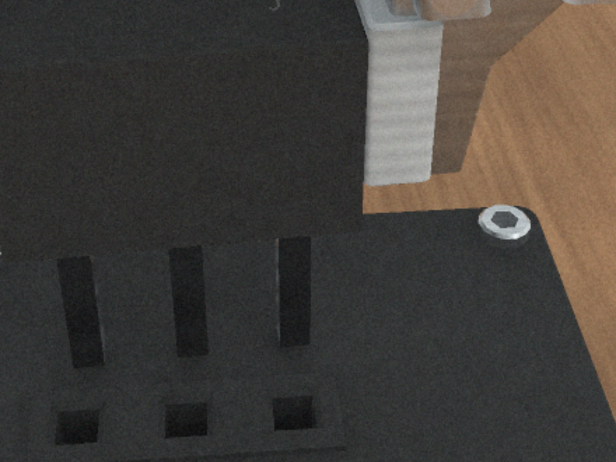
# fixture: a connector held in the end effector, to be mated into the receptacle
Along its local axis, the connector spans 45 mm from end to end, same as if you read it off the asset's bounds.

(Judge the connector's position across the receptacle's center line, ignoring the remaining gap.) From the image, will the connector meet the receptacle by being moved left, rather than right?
Yes
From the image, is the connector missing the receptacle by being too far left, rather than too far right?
No
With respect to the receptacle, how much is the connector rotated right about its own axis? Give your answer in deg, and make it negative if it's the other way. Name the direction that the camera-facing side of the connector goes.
3
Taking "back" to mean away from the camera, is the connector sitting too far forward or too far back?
too far back
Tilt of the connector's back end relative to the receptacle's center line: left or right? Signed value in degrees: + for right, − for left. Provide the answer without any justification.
0
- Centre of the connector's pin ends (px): [192, 345]
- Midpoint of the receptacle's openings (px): [185, 415]
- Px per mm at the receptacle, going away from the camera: 7.2
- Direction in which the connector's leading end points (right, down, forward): [0.00, 0.83, 0.55]
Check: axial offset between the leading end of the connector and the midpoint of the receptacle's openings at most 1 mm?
Yes
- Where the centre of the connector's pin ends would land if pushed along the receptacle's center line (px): [192, 345]
